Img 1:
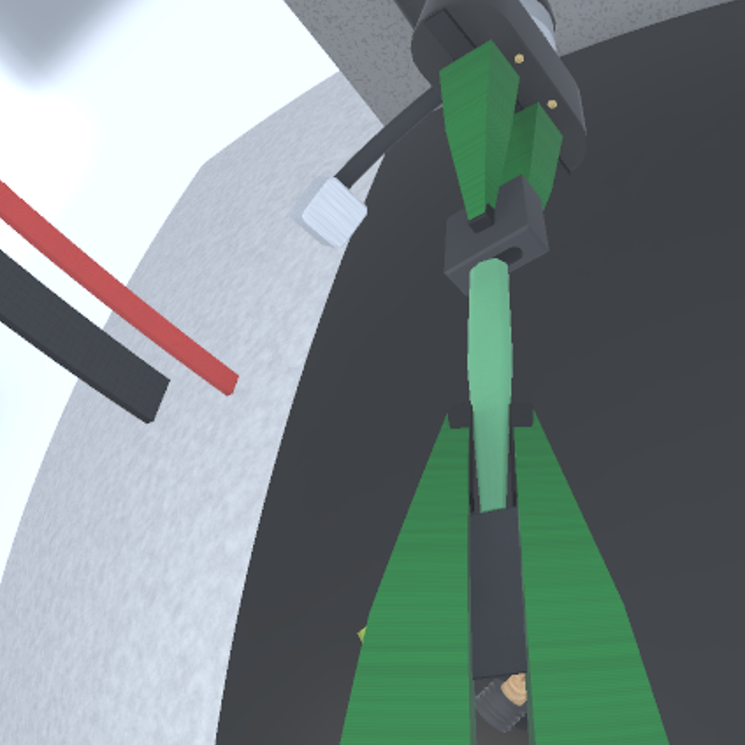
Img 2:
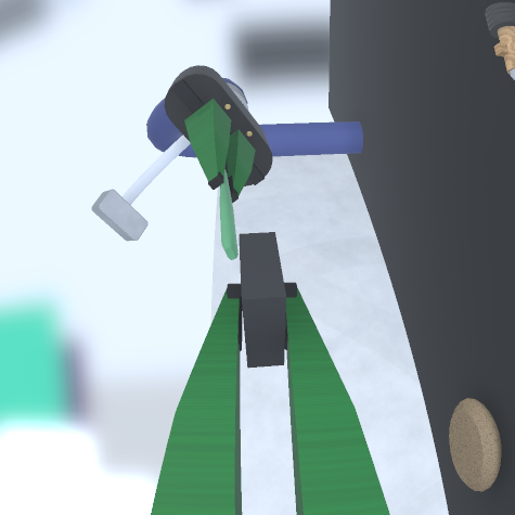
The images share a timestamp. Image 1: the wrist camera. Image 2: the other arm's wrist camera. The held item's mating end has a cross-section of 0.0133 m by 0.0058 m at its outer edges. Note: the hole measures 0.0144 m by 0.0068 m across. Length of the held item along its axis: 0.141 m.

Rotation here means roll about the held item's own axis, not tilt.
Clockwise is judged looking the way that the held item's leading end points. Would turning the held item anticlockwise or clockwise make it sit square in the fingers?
clockwise
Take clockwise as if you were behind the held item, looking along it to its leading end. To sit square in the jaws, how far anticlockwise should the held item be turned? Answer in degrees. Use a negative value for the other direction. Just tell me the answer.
-17.3
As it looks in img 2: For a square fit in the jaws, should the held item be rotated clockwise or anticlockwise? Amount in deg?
anticlockwise, 17.3°
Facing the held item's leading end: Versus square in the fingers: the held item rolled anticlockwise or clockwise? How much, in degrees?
clockwise, 17.3°
